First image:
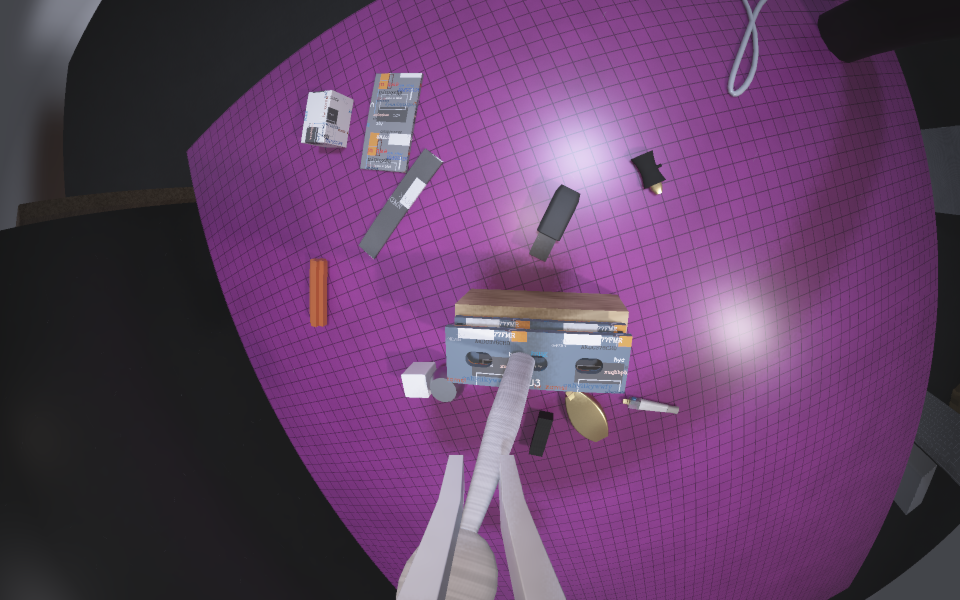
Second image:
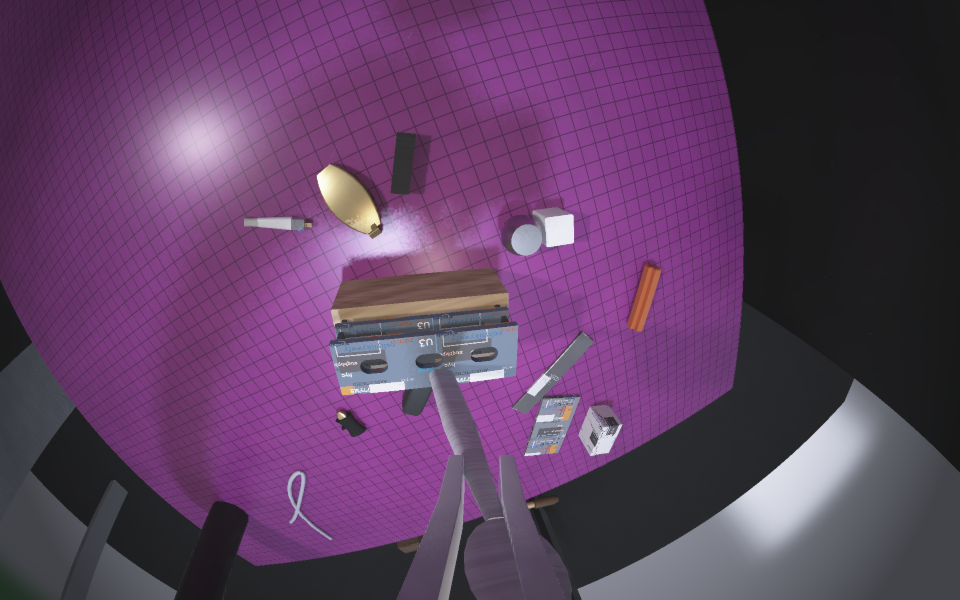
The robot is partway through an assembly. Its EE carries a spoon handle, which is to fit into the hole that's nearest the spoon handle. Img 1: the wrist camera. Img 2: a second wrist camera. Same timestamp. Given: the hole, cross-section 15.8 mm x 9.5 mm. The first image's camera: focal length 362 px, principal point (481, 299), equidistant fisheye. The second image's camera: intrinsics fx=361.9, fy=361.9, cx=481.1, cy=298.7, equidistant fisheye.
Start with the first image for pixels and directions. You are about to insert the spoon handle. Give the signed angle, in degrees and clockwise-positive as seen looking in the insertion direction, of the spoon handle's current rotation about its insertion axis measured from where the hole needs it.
+10°

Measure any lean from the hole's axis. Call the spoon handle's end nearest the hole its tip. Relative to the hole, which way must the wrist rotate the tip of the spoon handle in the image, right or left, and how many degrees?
Left, 2 degrees

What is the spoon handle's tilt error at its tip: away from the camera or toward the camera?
The tip is off by 10° toward the camera.

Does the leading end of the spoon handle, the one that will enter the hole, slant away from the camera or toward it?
toward

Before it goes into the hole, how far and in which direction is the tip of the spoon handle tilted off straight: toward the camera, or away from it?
10° toward the camera

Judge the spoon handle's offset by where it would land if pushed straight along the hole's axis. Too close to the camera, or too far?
Too close.

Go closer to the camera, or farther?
Farther.

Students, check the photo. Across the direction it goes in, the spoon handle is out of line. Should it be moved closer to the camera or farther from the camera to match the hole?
Farther

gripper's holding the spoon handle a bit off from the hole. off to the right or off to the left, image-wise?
to the left

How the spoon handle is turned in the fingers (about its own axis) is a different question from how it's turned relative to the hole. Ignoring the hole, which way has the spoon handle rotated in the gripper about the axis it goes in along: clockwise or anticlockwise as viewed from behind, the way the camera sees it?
clockwise

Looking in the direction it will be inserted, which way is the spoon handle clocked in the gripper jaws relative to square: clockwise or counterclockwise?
Clockwise
